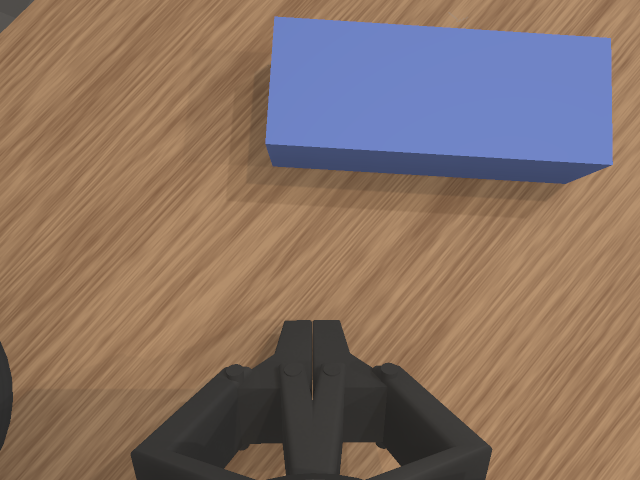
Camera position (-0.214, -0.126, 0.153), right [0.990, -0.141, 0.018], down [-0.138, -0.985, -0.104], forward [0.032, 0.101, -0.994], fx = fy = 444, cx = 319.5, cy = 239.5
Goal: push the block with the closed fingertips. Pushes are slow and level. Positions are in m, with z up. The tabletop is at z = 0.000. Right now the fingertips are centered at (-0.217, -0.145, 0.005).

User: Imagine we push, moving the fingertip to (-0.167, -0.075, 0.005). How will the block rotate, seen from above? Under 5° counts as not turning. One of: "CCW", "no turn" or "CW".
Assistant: no turn

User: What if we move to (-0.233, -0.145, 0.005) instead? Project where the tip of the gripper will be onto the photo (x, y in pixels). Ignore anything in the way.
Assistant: (264, 351)

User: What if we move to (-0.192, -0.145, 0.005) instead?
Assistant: (388, 334)
